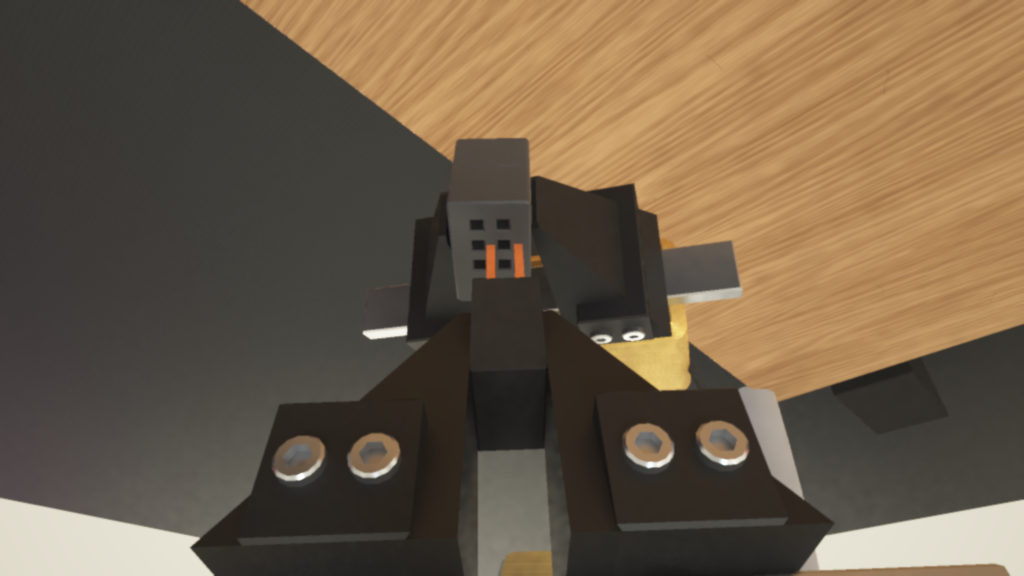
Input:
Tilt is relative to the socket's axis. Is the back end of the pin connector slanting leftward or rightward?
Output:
It slants rightward.
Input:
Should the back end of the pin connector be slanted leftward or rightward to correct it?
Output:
It should be slanted leftward.
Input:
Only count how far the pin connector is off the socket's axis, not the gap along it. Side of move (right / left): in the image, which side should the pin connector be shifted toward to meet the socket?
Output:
Left
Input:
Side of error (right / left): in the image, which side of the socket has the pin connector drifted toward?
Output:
Right
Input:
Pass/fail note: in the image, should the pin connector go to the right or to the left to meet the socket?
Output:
To the left
